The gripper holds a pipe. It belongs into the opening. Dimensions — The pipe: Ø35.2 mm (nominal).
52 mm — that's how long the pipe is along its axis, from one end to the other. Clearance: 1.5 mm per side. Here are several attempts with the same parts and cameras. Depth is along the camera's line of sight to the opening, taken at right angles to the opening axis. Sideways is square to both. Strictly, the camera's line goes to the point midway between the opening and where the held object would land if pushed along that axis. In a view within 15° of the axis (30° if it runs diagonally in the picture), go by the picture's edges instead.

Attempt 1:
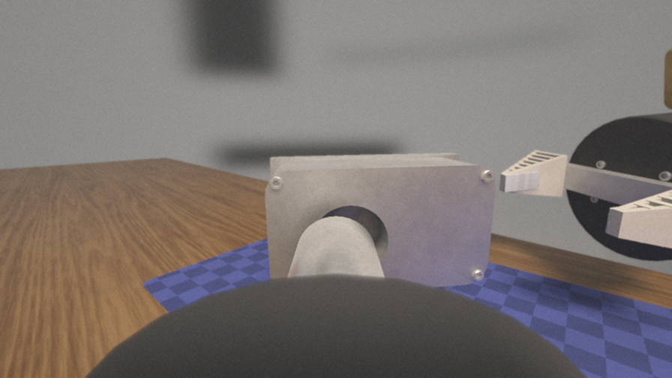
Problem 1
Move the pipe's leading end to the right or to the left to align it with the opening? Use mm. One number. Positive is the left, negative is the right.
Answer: -7.6
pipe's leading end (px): [336, 253]

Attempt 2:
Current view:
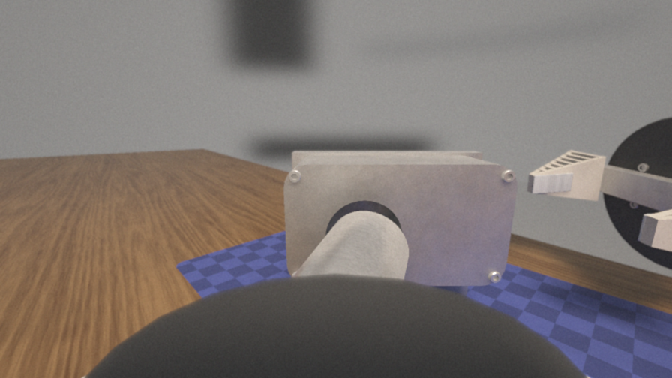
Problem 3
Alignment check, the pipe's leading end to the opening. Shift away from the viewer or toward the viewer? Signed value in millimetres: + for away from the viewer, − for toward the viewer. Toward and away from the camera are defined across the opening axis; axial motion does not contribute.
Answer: 2.2
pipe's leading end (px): [367, 248]

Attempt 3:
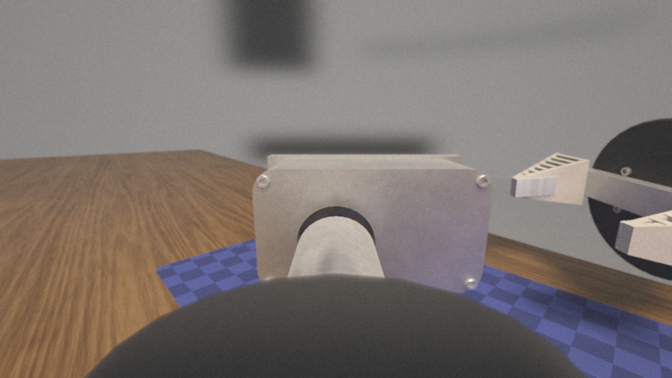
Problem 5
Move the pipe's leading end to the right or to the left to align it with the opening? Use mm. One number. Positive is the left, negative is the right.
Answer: 0.0
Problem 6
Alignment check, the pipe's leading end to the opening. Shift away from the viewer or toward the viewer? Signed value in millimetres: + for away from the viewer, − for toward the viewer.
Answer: 0.0
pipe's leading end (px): [335, 253]

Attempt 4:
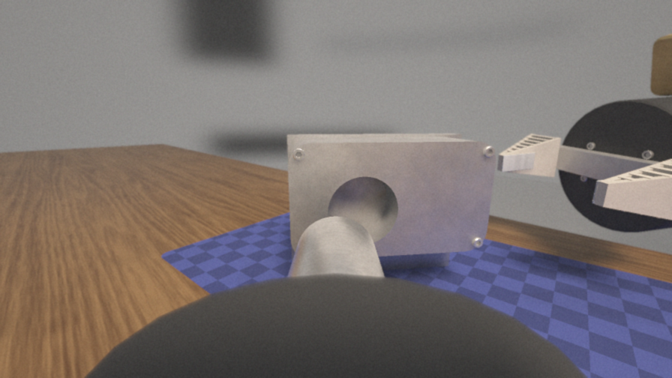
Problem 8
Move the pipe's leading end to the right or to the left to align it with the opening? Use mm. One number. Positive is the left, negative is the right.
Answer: -20.6
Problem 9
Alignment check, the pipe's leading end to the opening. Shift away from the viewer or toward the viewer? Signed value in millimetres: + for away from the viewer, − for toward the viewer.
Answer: -2.4
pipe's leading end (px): [335, 253]

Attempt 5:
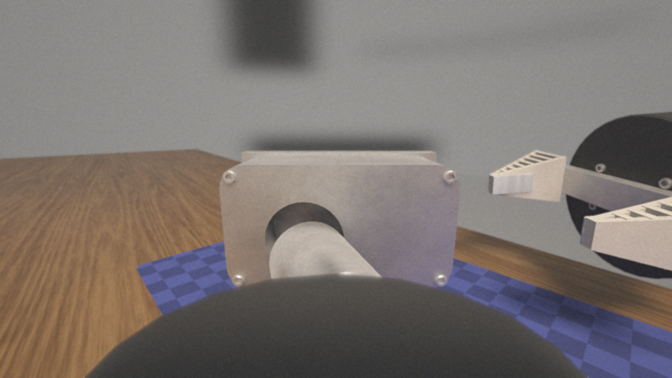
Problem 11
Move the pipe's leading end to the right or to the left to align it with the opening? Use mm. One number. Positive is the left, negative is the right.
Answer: 4.3
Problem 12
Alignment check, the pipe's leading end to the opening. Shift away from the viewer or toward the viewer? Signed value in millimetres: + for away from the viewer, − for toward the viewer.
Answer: -3.3
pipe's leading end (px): [309, 259]
